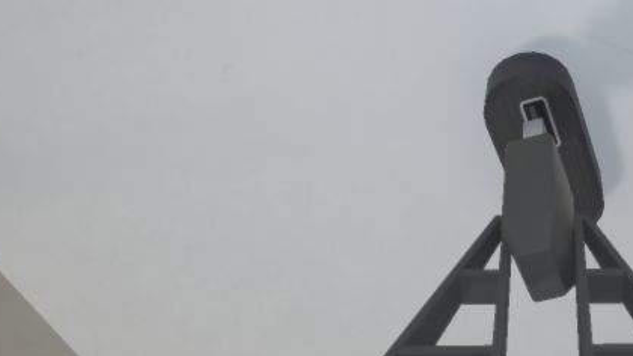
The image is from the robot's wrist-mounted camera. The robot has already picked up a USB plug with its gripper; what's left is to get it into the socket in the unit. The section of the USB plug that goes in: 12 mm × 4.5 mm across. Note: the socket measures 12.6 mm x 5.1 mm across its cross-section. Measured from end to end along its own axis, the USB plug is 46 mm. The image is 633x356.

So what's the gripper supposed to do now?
It's lined up and straight, so slide it straight in.
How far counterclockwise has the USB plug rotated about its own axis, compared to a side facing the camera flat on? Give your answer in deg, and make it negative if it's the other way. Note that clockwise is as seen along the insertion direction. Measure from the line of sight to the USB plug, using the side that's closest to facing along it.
17
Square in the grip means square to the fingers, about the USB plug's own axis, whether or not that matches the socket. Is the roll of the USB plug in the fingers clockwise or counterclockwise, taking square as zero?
Counterclockwise
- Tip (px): (540, 142)
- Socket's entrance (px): (540, 124)
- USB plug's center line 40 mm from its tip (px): (541, 256)
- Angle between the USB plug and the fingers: 1 degree
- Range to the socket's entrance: 16.6 cm
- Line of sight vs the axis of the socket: 30 degrees
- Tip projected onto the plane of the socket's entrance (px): (540, 125)
